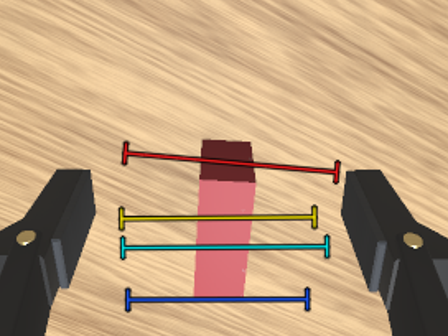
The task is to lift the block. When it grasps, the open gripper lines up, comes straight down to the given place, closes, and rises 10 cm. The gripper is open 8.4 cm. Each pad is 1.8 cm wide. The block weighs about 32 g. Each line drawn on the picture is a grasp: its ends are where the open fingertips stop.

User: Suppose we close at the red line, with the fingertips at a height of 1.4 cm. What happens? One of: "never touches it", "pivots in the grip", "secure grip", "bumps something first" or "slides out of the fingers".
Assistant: secure grip
